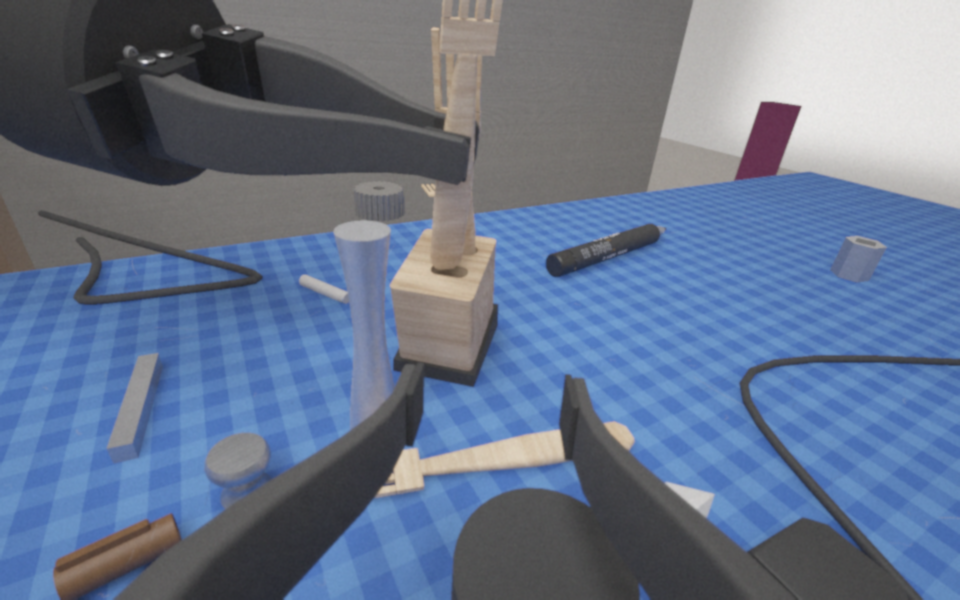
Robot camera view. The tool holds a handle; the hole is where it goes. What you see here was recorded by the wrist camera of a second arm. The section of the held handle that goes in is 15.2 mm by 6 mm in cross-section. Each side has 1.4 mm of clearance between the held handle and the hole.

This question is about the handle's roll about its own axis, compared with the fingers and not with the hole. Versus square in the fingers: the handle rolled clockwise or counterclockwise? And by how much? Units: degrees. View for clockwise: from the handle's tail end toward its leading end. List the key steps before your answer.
Across its leading end, its midline runs from [435, 267] to [454, 265]
Square in the fingers, that would run from [436, 264] to [454, 269]
So it's rolled about 32° counterclockwise
Answer: counterclockwise, 32°
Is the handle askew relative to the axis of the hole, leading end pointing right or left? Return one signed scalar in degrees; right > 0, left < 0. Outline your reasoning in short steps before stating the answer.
Leading end at [445, 266]
50 mm back along its center line: [455, 168]
If it were straight, that would be at [441, 164]
The difference has a component of 14.3 px right
At about 2.55 px/mm, that's 14.3 / 2.55 = 5.6 mm
Its tail end leans asin(5.6 / 50) = 6° that way, so its leading end points left
Answer: -6
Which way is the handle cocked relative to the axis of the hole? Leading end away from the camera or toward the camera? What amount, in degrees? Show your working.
If it were straight, the handle would be seen about 53° from end-on
It's seen about 50° from end-on
Its tail end leans 53 - 50 = 3° toward the camera, so its leading end points away from the camera
Answer: away, 3°
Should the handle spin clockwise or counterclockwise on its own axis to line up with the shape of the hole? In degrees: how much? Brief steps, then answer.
Across its leading end, its midline runs from [435, 267] to [454, 265]
Matched to the hole, that would run from [436, 264] to [454, 269]
So it's rolled about 32° counterclockwise
Answer: clockwise, 32°
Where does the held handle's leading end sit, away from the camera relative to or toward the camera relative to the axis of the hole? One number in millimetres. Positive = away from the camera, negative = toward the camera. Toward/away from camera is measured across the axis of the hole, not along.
2.4
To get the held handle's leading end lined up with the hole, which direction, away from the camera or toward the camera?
toward
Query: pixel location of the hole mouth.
[449, 270]
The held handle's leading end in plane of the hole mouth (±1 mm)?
yes
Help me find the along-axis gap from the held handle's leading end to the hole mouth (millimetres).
0.6 mm
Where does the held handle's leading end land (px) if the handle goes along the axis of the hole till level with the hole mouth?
[445, 267]
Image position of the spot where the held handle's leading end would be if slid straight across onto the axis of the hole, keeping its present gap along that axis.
[449, 269]
